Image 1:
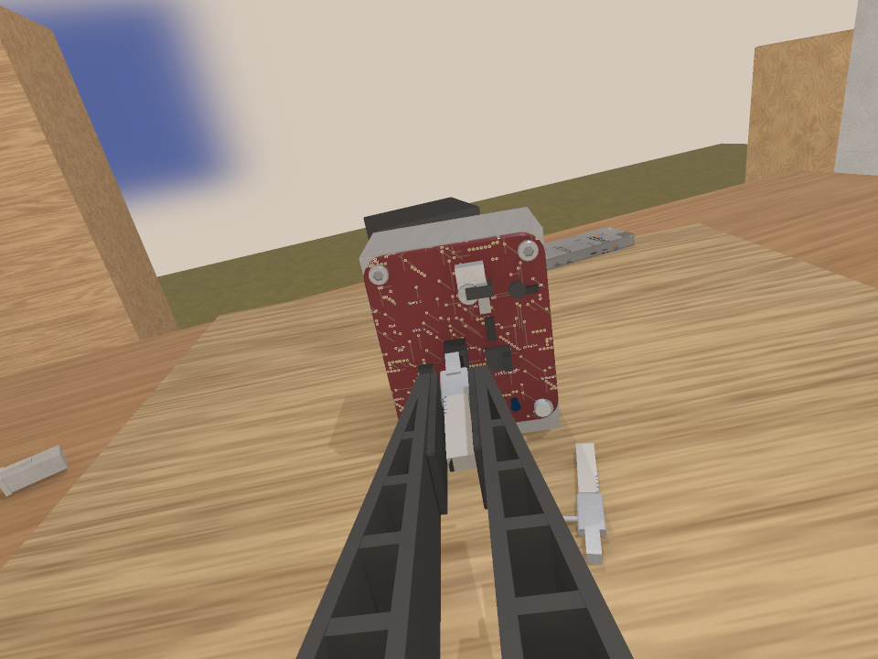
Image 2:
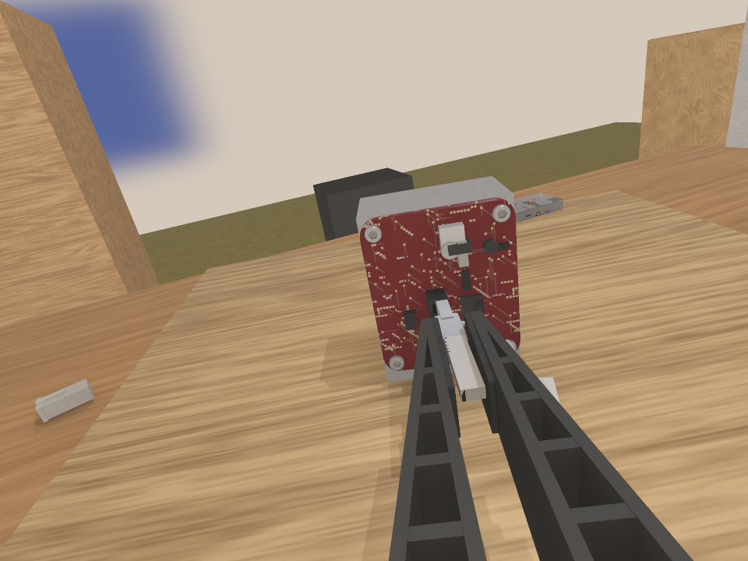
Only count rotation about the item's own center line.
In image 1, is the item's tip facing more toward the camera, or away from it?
away
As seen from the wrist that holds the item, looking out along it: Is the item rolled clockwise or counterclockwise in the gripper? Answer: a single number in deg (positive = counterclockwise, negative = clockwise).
0
